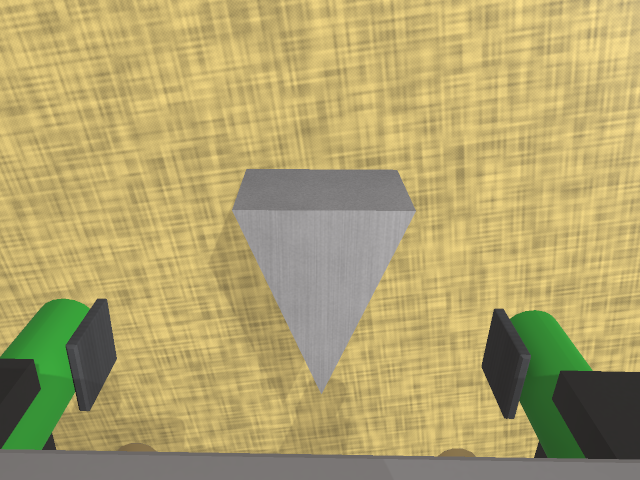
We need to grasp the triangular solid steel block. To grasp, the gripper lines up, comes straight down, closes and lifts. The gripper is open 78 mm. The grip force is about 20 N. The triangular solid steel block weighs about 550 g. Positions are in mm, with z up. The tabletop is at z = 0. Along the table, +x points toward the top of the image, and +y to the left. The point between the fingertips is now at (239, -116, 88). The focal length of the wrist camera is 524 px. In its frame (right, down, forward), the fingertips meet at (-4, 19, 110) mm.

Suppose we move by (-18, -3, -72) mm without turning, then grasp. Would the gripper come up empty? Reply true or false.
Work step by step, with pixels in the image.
Open fingertips: (202, 249) and (427, 255)
Their height above the table: 17 mm
Way in: clear.
The fingers overlap it by 21 mm from their tips.
Width at the pads: 40 mm
Once gripped, the pads press on it about 20° from head-on.
Weight: about 550 g
Center of mass: (322, 251), 2 mm horizontally from the middle of where it's gripped
The pads can hold that.
Answer: false
